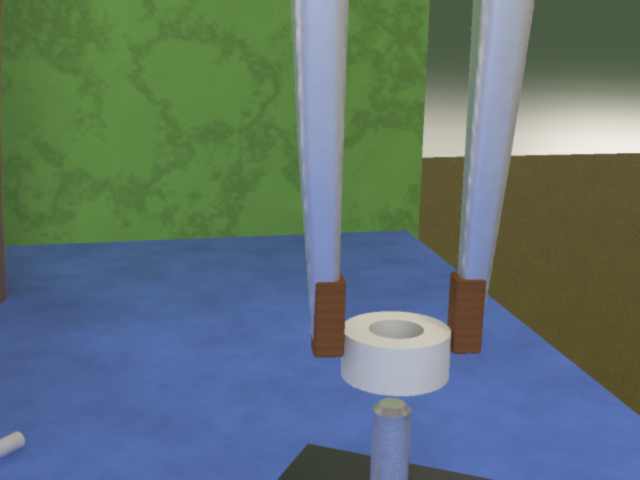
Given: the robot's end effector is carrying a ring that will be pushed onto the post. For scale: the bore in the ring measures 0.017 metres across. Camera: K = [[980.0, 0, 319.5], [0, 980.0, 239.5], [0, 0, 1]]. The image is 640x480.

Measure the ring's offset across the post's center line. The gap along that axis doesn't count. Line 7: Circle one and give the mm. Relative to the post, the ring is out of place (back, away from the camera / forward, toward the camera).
Forward, toward the camera, 2.2 mm
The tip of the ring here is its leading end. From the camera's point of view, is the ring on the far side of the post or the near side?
The near side
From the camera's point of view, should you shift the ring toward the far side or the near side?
The far side
